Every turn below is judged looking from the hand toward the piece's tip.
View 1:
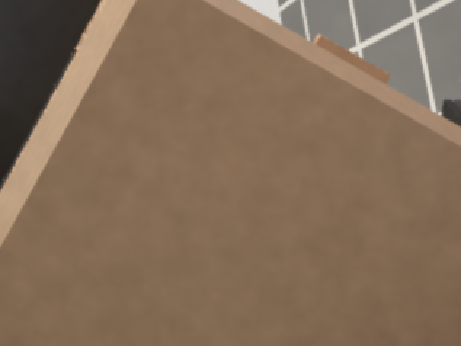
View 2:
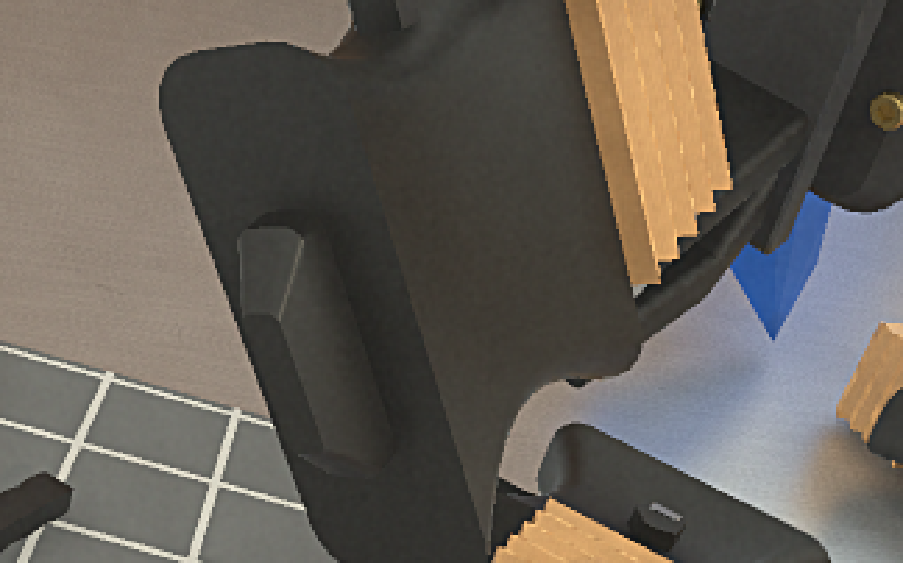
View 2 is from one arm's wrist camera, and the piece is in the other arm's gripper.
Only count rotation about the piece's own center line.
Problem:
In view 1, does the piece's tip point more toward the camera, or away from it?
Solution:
Away

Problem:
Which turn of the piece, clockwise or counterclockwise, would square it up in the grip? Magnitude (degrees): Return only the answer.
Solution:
Counterclockwise, 29 deg

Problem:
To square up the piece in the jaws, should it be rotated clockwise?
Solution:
No

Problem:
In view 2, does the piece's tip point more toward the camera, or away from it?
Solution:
Toward
